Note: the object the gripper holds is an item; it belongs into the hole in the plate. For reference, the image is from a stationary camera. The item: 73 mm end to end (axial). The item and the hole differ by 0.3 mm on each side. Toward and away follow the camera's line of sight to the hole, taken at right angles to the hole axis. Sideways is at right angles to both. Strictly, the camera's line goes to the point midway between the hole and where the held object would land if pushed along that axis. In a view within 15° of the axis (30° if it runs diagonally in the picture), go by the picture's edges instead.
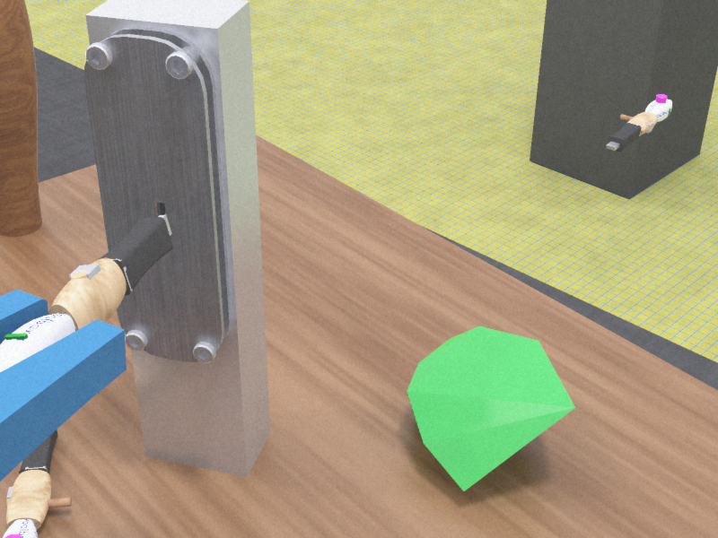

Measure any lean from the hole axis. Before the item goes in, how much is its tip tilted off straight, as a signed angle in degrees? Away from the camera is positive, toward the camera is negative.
+3°
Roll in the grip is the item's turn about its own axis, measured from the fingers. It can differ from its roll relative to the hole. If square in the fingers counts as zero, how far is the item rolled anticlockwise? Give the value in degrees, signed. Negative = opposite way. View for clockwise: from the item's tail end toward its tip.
14
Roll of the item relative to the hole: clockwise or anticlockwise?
anticlockwise
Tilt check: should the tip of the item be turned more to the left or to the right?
left
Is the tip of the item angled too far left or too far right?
Too far right
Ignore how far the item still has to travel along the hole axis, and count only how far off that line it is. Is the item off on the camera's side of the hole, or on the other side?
the camera's side
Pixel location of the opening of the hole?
(161, 212)
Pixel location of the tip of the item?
(165, 224)
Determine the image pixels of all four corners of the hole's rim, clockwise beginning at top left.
(155, 202), (164, 203), (166, 221), (157, 220)
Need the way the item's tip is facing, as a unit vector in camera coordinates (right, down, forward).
[0.26, -0.45, 0.85]
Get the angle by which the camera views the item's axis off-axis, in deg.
36
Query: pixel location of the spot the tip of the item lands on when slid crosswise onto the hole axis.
(114, 264)
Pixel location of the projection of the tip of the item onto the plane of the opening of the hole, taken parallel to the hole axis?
(209, 173)
